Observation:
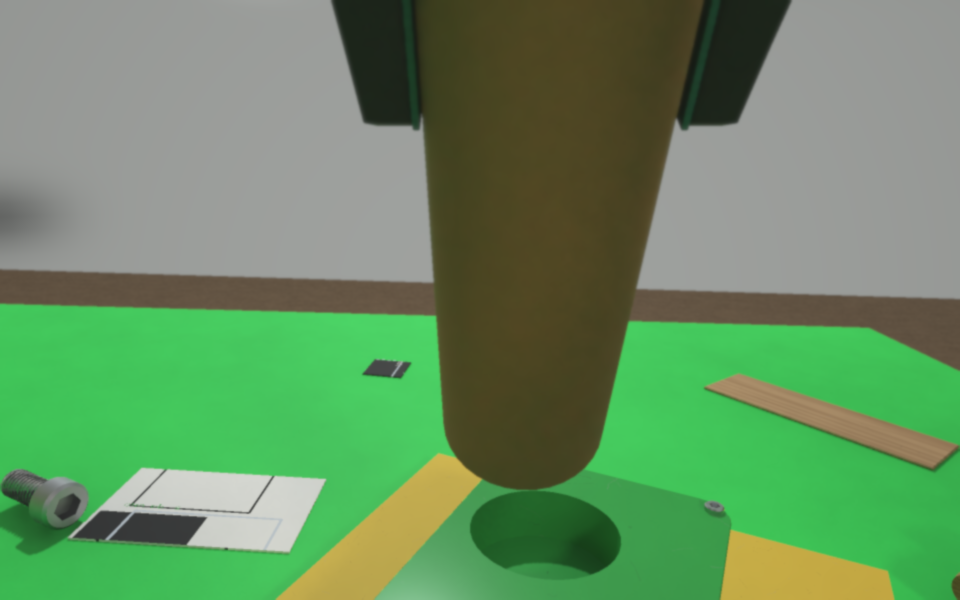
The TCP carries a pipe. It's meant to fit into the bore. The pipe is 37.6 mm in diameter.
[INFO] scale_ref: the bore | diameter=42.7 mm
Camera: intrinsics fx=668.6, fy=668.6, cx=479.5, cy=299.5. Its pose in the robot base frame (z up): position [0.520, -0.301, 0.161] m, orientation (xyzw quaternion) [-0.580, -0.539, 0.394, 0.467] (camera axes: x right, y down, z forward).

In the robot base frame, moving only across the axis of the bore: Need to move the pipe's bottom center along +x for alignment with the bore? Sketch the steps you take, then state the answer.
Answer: Move right ≈ 7.8 mm, along [0.22, 0.97, 0.00]
Move to the far side ≈ 22.5 mm, along [-0.97, 0.22, 0.00]
x: 7.8 × 0.22 + 22.5 × -0.97 = -20.1 mm
So: no

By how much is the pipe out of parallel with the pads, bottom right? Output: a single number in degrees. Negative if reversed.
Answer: 0

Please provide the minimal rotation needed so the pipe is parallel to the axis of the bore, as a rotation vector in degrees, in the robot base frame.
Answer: [-6, -30, 0]

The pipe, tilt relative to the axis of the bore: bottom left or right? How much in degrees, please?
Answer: left, 1°

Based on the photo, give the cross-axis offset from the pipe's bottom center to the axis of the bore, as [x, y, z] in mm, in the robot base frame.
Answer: [-20.2, 12.6, 0.0]

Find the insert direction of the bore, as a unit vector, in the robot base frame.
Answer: [0.00, 0.00, -1.00]

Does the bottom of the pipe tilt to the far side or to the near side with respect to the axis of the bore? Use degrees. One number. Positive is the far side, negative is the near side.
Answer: 31

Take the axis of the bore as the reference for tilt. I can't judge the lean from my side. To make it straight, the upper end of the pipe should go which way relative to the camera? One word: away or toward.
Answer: away

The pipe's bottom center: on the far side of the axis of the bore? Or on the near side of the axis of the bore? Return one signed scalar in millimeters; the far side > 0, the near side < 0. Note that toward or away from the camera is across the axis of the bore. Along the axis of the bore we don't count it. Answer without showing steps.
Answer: -22.5

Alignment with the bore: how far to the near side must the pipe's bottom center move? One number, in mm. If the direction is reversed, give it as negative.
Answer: -22.5
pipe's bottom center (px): [522, 417]
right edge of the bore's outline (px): [620, 538]
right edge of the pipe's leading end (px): [602, 426]
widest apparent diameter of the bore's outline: 152 px
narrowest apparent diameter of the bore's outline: 87 px
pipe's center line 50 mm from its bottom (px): [535, 260]
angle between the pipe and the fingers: 0°
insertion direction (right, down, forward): [-0.05, 0.97, 0.25]
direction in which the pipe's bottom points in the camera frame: [0.00, 0.70, 0.71]
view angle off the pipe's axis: 35°
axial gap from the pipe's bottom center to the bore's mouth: 44.0 mm
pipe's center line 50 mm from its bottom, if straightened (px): [537, 205]
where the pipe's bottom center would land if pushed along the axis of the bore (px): [511, 578]
